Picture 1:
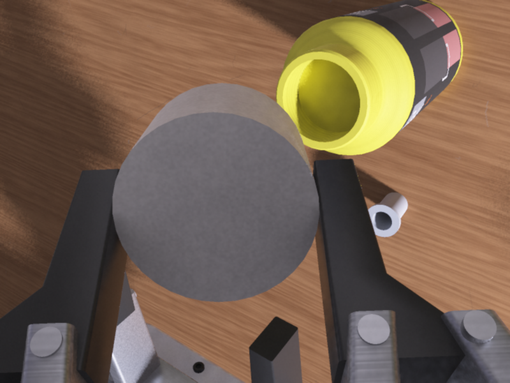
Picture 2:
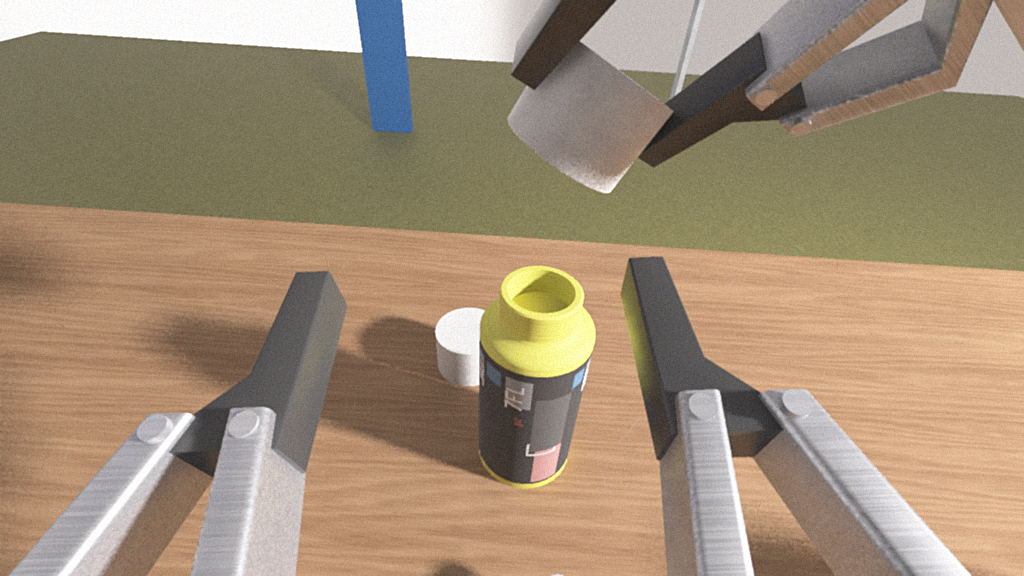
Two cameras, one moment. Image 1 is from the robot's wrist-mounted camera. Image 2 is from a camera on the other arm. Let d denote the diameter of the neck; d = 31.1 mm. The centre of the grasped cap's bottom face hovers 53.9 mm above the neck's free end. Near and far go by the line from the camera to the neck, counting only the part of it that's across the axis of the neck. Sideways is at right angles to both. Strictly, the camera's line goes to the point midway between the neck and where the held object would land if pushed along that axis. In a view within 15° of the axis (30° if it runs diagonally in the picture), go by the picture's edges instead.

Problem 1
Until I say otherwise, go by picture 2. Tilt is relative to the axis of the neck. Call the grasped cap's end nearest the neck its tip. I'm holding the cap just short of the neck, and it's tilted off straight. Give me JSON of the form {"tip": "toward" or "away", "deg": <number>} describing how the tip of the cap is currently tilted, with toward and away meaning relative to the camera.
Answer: {"tip": "toward", "deg": 10}
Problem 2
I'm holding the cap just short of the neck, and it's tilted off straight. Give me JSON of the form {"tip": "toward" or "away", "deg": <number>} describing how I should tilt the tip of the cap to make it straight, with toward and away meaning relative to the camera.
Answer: {"tip": "away", "deg": 10}
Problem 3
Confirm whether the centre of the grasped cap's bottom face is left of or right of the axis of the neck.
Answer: right
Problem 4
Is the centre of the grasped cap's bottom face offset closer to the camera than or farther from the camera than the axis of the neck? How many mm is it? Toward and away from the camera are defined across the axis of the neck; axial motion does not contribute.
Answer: closer, 2 mm
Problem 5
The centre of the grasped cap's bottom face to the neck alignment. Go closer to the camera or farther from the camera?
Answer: farther
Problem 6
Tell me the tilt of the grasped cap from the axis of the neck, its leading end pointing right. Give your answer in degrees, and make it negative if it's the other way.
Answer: -28
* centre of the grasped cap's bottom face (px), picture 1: (224, 165)
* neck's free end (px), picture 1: (320, 101)
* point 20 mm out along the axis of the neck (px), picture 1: (290, 117)
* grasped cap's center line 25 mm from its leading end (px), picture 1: (216, 209)
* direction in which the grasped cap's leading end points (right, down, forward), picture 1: [0.00, -0.37, 0.93]
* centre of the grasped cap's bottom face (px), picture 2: (560, 154)
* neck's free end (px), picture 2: (541, 290)
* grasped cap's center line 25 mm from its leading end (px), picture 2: (613, 76)
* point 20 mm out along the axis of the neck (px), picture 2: (547, 245)
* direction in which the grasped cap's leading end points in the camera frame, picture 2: [-0.54, 0.71, 0.46]
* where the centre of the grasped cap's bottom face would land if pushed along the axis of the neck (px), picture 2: (542, 294)
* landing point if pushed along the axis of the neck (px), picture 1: (319, 109)
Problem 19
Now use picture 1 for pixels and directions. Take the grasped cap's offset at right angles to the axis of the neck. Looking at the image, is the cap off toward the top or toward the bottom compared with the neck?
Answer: It's off toward the bottom of the image.
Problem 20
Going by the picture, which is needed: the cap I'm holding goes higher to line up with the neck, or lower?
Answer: higher
